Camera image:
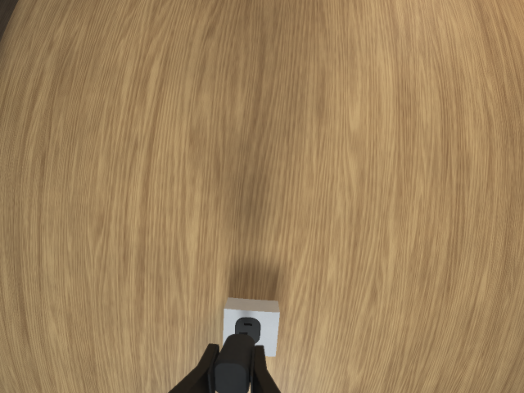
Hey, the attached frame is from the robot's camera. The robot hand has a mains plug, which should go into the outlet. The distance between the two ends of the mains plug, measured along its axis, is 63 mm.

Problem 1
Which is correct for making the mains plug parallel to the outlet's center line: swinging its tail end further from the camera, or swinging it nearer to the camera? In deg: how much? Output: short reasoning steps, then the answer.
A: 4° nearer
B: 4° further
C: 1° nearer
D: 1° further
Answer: Tip at [243, 340]
50 mm back along its center line: [233, 370]
If it were straight, that would be at [238, 376]
The difference has a component of 4.7 px nearer to the camera
At about 1.25 px/mm, that's 4.7 / 1.25 = 3.8 mm
Its tail end leans asin(3.8 / 50) = 4° that way, so its tip points further from the camera
Answer: B
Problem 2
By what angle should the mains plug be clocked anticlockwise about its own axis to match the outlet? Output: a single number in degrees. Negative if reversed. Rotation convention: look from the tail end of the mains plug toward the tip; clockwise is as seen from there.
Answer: -4
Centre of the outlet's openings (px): [247, 331]
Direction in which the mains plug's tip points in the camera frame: [0.06, 0.10, 0.99]
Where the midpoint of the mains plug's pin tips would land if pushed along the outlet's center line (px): [244, 333]
